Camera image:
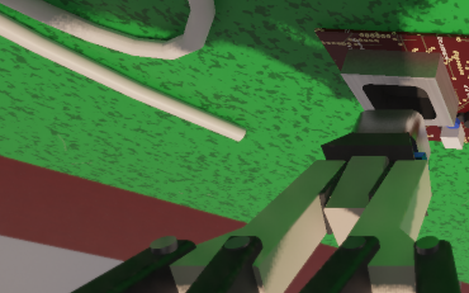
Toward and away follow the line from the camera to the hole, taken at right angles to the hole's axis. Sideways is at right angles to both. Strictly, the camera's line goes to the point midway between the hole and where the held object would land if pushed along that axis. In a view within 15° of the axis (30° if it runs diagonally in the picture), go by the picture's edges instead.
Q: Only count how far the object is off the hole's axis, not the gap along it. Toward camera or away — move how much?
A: 2.4 mm toward the camera.

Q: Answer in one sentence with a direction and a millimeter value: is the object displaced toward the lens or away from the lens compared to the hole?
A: It is displaced 2.4 mm away from the lens.

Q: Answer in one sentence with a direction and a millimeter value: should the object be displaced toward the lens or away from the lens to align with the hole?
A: It should be displaced 2.4 mm toward the lens.

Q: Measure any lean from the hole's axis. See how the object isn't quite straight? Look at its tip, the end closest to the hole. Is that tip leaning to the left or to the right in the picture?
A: Right

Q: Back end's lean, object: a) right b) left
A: b

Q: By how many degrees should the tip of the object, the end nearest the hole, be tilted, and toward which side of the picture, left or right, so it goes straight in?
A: 4° to the left

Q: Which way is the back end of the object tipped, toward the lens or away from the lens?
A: Toward the lens

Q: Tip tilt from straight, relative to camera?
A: 21° away from the camera.

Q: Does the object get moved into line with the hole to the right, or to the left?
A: left
